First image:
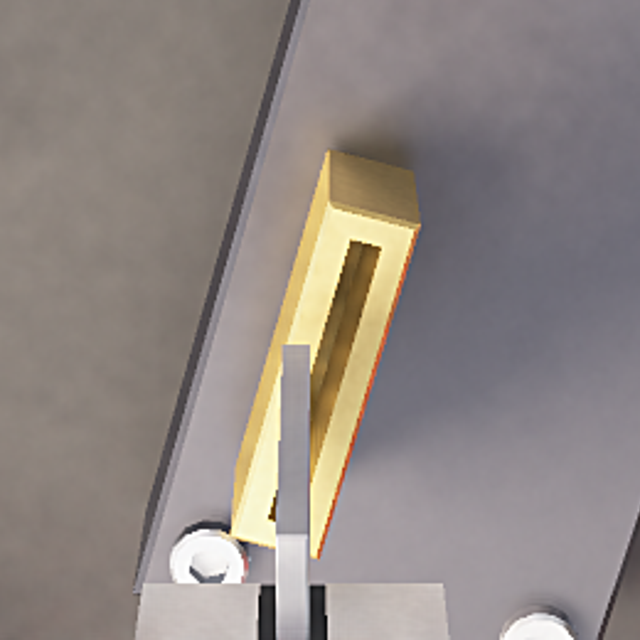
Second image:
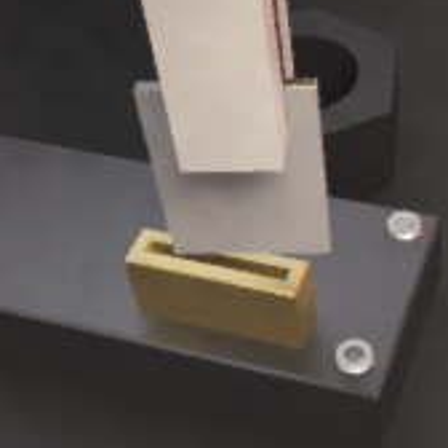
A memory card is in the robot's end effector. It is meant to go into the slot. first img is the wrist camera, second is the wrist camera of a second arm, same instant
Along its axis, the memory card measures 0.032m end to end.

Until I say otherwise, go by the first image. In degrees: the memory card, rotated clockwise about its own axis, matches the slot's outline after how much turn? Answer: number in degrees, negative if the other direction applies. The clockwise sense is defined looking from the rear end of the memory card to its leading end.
+16

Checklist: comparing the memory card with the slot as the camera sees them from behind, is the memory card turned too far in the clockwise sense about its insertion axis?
No

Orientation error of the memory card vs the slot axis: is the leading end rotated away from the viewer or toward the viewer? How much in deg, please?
0 deg

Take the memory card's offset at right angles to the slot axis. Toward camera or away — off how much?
6.7 mm away from the camera.

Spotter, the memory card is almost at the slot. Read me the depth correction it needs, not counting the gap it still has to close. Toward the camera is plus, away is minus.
+6.7 mm
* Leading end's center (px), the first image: (296, 490)
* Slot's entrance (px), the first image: (323, 385)
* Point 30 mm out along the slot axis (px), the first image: (325, 565)
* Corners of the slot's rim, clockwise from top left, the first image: (350, 238), (382, 247), (298, 528), (267, 520)
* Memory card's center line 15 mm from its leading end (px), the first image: (294, 582)
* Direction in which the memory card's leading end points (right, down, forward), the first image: [0.00, -0.23, 0.97]
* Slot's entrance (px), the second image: (216, 259)
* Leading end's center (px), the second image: (253, 249)
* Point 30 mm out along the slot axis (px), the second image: (185, 113)
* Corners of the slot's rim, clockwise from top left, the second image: (149, 239), (291, 268), (286, 281), (143, 251)
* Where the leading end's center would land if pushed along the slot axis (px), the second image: (256, 269)
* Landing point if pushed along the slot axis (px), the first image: (297, 464)

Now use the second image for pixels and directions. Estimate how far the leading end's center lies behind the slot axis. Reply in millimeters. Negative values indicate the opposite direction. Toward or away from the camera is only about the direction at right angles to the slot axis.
-3.7
